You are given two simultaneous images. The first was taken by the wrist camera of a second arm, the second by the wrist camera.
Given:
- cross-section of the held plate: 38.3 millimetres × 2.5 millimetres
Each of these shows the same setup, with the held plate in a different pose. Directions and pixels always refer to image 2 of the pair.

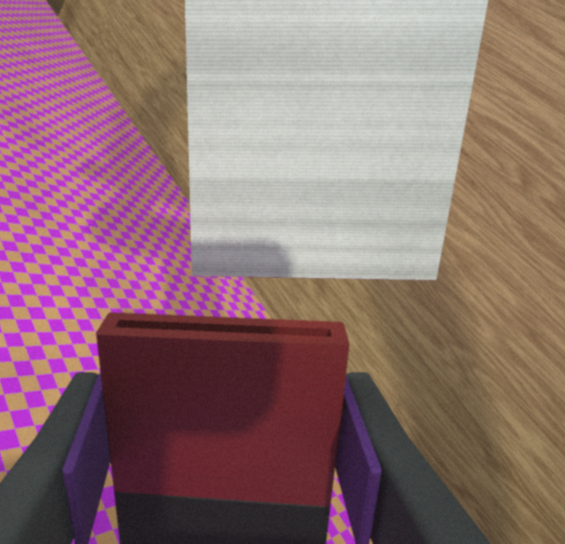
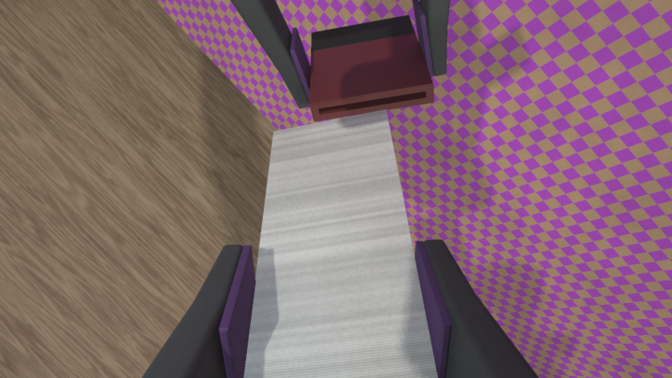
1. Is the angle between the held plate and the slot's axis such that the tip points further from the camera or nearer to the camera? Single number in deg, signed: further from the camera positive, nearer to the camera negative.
0
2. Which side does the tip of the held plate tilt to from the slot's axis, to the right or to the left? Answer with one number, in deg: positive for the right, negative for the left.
0
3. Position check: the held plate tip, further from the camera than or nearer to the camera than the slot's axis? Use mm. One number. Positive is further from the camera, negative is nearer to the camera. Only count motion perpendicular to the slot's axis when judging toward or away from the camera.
-2.9
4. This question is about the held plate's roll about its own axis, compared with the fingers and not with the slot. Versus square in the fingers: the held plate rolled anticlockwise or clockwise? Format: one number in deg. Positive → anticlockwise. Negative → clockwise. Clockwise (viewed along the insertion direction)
12
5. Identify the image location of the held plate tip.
(329, 123)

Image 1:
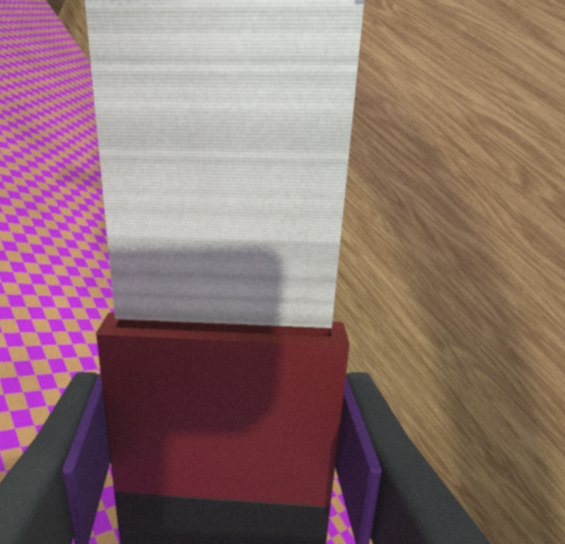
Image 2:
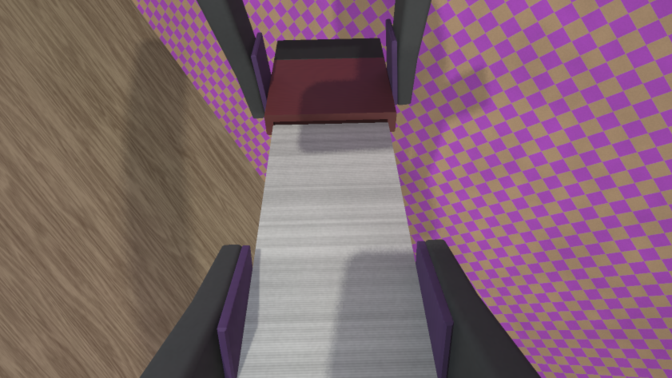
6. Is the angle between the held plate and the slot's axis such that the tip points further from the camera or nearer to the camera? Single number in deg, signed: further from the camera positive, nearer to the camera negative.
0
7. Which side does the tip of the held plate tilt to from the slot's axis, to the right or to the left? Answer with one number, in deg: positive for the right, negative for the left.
0
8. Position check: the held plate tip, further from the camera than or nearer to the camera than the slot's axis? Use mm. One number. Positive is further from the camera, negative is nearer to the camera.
0.0
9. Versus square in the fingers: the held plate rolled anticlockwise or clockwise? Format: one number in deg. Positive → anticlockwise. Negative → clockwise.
0
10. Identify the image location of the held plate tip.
(330, 126)

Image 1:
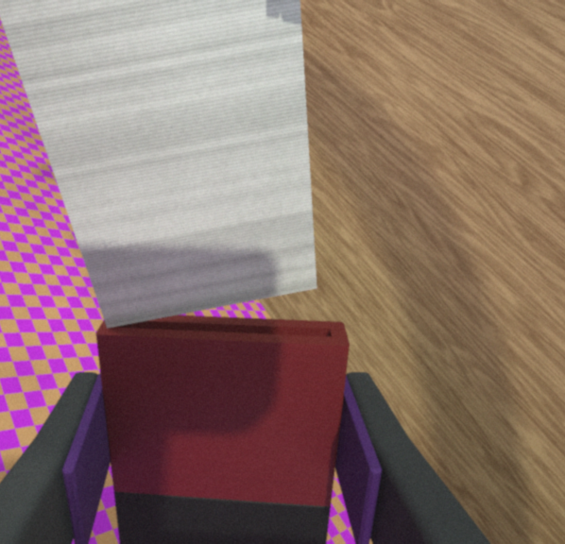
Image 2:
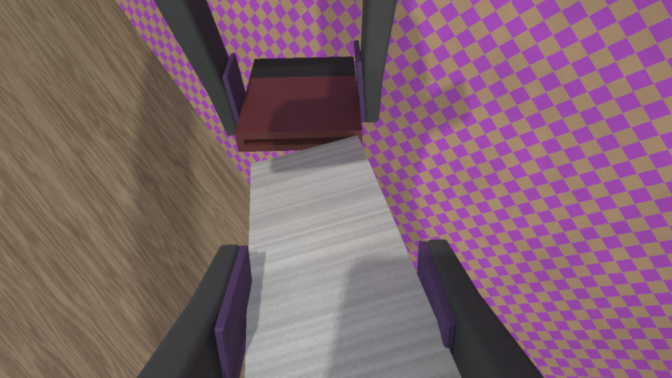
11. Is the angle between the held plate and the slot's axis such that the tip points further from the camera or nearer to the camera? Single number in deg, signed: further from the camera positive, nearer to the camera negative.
10
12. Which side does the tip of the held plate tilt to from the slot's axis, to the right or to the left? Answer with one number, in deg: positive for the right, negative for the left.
-7
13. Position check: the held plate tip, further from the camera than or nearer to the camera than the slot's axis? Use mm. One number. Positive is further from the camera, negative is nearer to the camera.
2.1
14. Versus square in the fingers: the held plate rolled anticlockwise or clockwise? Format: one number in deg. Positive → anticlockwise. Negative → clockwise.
12
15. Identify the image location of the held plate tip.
(305, 152)
